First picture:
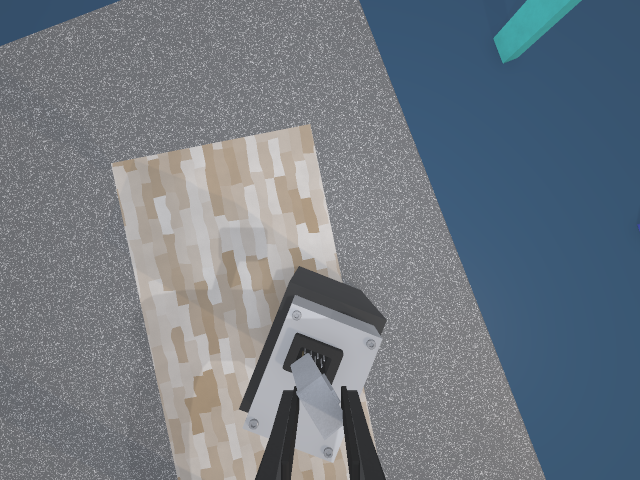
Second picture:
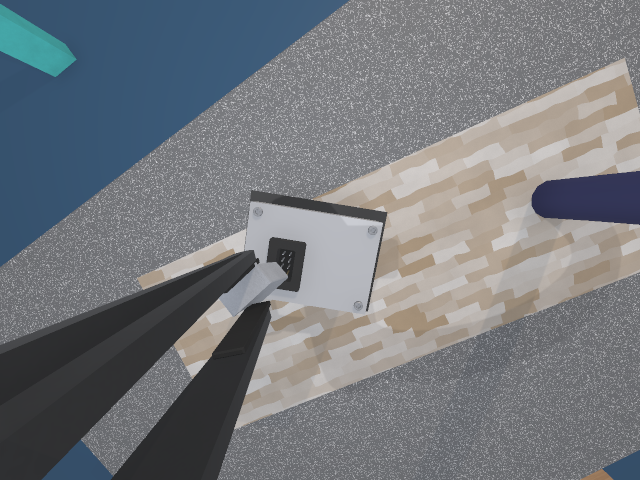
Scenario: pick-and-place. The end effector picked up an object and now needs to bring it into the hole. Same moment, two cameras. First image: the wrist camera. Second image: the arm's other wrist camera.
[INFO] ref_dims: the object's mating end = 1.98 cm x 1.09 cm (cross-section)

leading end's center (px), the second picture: (268, 281)
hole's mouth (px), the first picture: (313, 361)
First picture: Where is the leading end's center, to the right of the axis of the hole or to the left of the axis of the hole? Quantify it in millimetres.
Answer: left, 2 mm
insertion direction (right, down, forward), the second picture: [0.02, -0.14, 0.99]
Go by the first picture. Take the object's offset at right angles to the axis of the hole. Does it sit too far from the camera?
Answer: No.
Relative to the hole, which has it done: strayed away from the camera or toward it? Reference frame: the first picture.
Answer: toward
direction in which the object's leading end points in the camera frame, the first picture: [-0.23, 0.09, 0.97]
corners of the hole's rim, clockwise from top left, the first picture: (301, 346), (332, 358), (325, 376), (294, 363)
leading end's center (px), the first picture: (309, 375)
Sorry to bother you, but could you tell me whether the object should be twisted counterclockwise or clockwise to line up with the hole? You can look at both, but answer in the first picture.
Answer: Counterclockwise
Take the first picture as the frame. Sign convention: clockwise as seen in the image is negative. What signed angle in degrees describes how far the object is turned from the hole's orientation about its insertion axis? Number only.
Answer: -38
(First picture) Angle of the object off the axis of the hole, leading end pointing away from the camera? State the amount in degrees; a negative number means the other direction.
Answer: 6
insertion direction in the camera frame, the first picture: [-0.02, -0.01, 1.00]
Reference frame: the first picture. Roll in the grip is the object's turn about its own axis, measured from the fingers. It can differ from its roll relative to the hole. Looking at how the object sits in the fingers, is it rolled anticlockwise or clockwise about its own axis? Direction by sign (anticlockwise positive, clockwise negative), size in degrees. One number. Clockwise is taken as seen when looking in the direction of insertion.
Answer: 31
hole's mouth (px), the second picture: (284, 265)
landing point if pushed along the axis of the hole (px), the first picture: (310, 353)
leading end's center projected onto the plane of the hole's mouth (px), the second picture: (277, 269)
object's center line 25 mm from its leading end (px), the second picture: (247, 287)
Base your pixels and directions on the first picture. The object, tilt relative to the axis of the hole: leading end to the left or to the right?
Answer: left
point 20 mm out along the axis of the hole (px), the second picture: (278, 274)
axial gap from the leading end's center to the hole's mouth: 24 mm
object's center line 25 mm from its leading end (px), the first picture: (320, 402)
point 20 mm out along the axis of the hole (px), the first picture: (312, 380)
